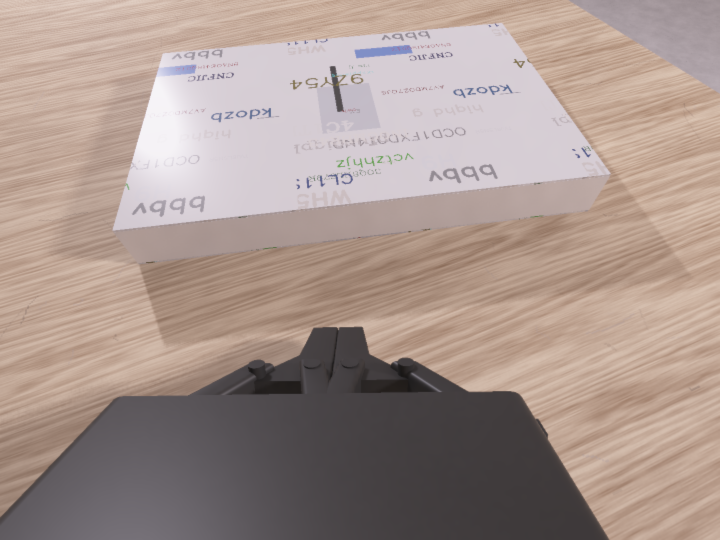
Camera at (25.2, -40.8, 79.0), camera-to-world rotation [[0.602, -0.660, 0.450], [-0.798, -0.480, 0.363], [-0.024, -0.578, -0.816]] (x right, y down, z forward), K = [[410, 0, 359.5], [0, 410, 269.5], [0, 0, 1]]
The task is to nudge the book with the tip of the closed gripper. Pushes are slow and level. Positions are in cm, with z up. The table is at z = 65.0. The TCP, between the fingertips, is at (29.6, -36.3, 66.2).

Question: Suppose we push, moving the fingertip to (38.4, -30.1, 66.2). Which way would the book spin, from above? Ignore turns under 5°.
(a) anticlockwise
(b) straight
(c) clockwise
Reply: b

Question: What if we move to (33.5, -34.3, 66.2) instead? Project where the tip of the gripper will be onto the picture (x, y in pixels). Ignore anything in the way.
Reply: (361, 241)
